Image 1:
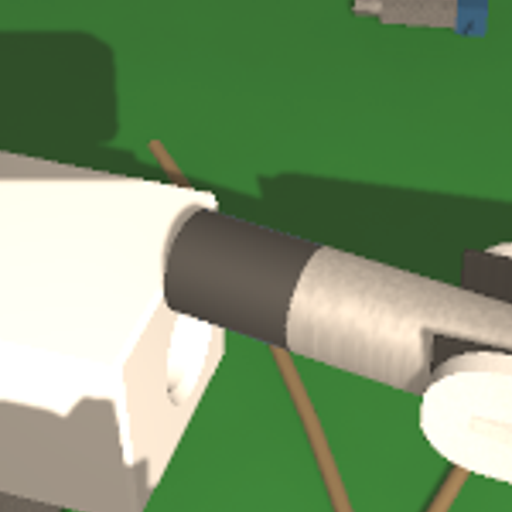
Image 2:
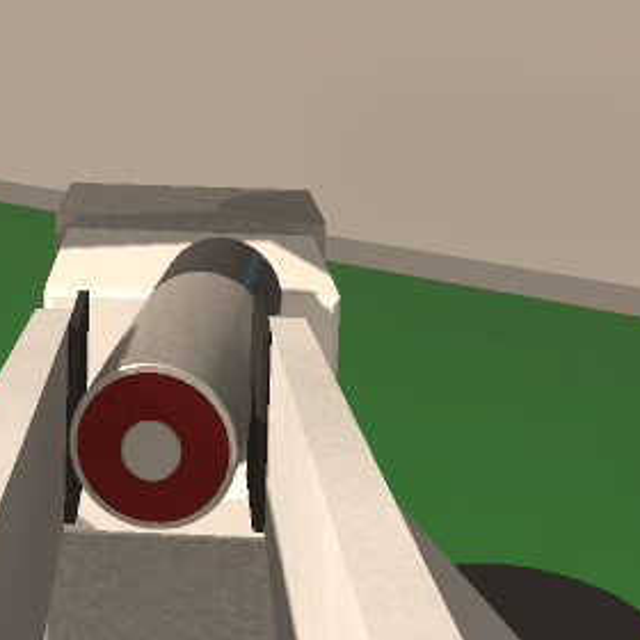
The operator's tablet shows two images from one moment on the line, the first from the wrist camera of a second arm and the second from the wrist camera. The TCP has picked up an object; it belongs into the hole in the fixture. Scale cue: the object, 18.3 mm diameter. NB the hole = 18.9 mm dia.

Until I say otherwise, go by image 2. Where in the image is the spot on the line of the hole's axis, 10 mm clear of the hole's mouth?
(225, 452)

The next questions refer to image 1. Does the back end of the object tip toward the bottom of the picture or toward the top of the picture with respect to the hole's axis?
down

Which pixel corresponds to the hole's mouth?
(190, 343)

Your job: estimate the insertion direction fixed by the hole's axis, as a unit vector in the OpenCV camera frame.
[-0.96, -0.20, 0.20]

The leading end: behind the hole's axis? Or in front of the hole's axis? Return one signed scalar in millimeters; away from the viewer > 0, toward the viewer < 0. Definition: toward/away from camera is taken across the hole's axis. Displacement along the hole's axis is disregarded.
-15.9

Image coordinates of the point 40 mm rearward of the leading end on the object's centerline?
(406, 331)

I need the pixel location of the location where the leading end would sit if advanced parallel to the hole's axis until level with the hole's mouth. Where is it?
(181, 258)

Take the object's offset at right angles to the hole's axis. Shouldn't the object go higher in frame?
No

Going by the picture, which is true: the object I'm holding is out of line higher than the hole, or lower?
higher

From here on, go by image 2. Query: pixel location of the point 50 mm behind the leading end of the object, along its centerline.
(173, 402)

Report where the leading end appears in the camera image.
(221, 296)

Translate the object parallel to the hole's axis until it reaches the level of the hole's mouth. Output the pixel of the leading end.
(221, 293)

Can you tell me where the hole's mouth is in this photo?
(223, 428)

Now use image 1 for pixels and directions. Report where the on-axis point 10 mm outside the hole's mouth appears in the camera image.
(242, 355)

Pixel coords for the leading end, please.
(189, 259)

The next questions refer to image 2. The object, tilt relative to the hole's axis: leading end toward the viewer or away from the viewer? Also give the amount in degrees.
away, 1°
